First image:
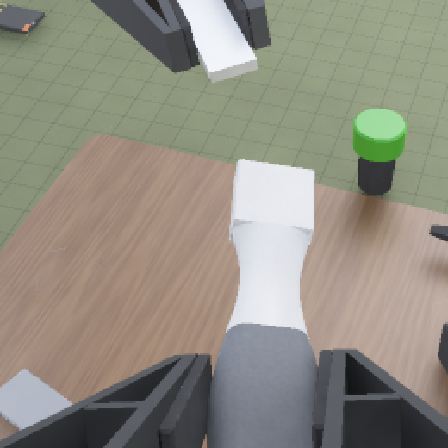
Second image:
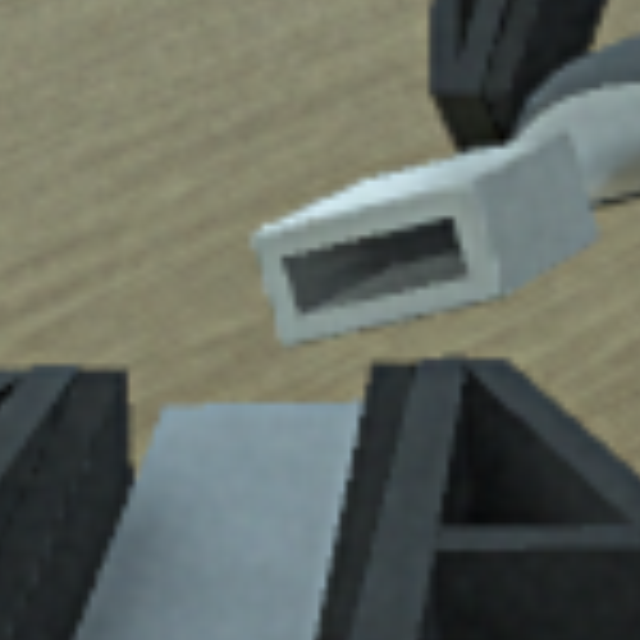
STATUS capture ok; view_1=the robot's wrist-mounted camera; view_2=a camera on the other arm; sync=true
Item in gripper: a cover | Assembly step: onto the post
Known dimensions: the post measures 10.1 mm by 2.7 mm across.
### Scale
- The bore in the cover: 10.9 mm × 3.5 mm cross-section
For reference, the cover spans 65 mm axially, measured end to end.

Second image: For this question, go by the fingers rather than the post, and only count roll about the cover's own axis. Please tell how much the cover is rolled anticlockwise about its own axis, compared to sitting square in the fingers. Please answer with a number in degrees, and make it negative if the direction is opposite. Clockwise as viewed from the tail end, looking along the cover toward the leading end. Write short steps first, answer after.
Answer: Across its leading end, its midline runs from (357, 207) to (391, 326)
Square in the fingers, that would run from (371, 206) to (377, 327)
So it's rolled about 15° clockwise
Final answer: -15
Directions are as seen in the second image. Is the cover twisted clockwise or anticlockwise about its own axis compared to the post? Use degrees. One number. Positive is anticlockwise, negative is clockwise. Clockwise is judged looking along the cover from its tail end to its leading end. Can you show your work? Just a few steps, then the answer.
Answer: Across its leading end, its midline runs from (357, 207) to (391, 326)
Matched to the post, that would run from (373, 206) to (376, 327)
So it's rolled about 16° clockwise
Final answer: -16
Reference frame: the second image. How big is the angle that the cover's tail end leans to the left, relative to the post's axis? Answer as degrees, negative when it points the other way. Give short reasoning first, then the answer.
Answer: Leading end at (374, 267)
30 mm back along its center line: (572, 161)
If it were straight, that would be at (402, 140)
The difference has a component of 169.3 px to the right
At about 15.72 px/mm, that's 169.3 / 15.72 = 10.8 mm
Its tail end leans asin(10.8 / 30) = 21° that way, so its leading end points to the left
Final answer: -21
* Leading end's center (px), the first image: (273, 175)
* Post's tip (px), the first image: (234, 70)
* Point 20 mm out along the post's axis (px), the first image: (265, 129)
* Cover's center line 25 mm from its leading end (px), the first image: (269, 282)
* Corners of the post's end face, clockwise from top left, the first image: (210, 72), (256, 58), (258, 69), (212, 83)
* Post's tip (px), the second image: (275, 431)
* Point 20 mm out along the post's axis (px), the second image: (309, 309)
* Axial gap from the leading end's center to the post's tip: 31.7 mm
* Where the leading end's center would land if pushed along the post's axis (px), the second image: (333, 451)
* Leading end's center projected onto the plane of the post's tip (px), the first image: (223, 78)
